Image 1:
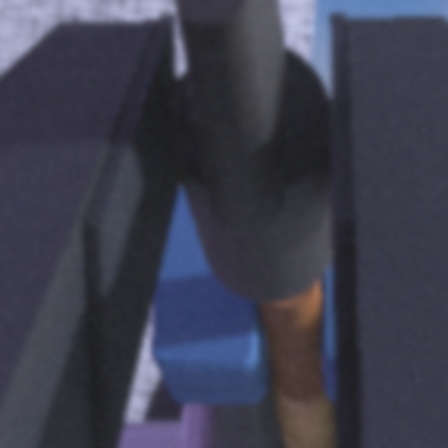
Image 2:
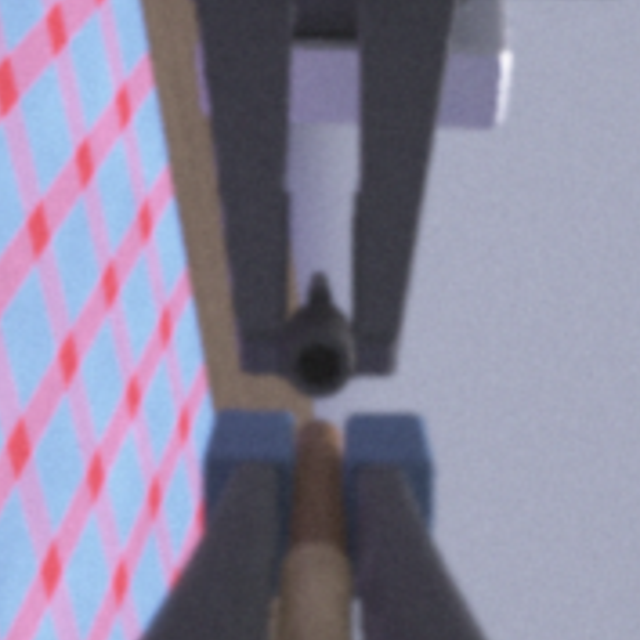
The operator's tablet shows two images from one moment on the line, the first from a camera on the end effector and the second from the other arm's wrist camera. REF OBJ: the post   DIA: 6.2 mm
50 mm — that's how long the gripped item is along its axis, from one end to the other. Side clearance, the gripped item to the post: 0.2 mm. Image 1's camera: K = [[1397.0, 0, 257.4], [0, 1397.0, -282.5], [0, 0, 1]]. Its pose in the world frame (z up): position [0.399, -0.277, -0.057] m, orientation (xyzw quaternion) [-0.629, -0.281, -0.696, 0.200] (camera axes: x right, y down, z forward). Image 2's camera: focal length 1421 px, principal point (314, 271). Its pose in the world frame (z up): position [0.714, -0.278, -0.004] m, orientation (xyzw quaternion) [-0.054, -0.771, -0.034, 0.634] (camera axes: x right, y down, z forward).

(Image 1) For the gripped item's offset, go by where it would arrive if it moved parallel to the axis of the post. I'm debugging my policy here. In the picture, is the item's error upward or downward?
Downward
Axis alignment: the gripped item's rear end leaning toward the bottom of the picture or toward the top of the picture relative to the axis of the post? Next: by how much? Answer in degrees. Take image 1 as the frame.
up, 1°
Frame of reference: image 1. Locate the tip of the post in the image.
(285, 271)
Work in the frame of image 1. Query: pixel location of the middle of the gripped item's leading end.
(269, 231)
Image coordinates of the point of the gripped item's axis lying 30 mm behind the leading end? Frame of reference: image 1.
(241, 76)
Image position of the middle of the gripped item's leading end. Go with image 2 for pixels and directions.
(318, 365)
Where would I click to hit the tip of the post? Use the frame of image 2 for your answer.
(319, 440)
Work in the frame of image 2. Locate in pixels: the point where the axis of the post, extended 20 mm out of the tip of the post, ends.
(319, 399)
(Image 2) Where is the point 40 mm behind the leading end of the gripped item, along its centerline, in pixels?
(318, 311)
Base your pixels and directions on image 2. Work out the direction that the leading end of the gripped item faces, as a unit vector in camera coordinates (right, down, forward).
[0.00, 0.17, -0.98]
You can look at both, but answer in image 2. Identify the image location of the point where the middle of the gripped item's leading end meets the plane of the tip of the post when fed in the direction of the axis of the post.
(317, 414)
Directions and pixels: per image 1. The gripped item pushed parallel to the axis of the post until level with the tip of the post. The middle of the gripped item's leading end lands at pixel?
(283, 313)
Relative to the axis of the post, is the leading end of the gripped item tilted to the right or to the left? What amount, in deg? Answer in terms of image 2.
0°
